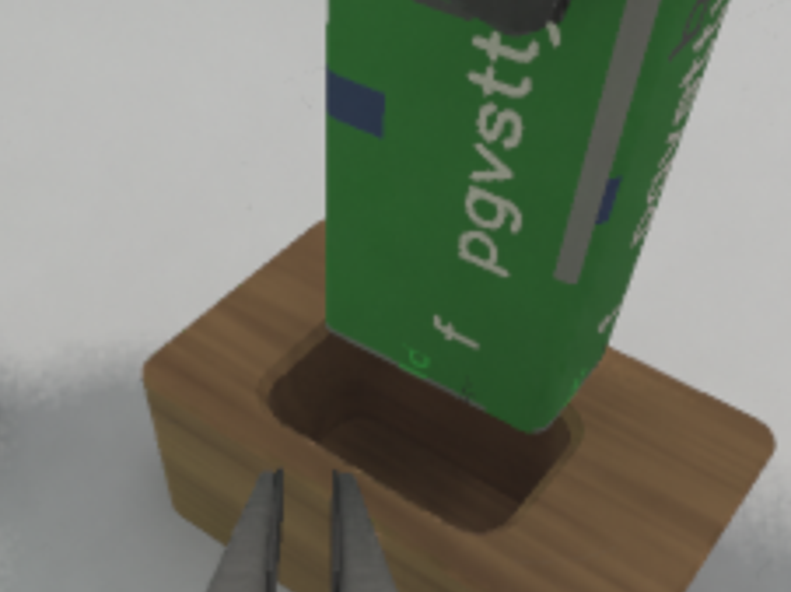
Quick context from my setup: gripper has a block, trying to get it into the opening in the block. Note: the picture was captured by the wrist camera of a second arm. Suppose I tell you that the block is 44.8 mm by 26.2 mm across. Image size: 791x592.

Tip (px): (462, 337)
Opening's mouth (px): (417, 407)
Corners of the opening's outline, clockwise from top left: (250, 396), (359, 299), (587, 419), (489, 540)
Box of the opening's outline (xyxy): [250, 299, 587, 540]
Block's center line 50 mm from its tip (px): (511, 54)
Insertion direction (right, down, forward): [0.00, 0.57, 0.82]
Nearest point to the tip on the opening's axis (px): (424, 355)
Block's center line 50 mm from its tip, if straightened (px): (510, 55)
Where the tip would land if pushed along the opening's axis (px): (453, 390)
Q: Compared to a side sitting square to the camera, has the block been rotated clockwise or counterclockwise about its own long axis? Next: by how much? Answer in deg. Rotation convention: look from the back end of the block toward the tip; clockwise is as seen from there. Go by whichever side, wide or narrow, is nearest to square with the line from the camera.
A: Clockwise, 25°
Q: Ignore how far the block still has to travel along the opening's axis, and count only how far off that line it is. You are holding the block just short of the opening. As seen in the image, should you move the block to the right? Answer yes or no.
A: No
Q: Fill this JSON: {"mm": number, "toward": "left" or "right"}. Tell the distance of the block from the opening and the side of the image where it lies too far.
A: {"mm": 6, "toward": "right"}
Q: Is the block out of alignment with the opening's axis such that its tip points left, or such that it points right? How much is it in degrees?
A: 0°
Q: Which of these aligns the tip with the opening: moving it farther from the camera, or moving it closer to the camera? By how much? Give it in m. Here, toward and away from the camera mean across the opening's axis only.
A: Closer, 0.006 m
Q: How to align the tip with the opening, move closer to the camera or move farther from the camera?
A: Closer
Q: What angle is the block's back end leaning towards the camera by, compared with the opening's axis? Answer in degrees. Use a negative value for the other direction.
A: 0
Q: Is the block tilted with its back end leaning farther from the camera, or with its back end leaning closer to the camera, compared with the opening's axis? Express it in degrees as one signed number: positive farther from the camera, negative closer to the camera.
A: 0
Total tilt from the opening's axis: 0°
